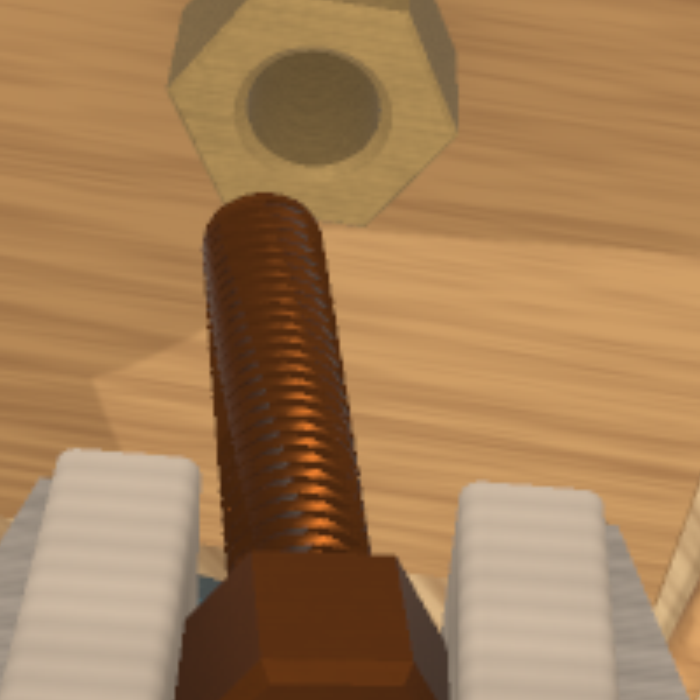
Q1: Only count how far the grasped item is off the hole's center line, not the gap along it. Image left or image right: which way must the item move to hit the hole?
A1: Image right
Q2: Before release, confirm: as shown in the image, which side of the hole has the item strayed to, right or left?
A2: Left
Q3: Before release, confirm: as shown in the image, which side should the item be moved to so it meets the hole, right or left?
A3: Right
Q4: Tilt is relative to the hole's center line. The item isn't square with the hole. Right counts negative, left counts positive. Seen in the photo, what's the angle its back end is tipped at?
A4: -8°
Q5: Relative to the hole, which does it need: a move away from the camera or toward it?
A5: toward
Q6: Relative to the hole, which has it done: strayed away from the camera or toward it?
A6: away
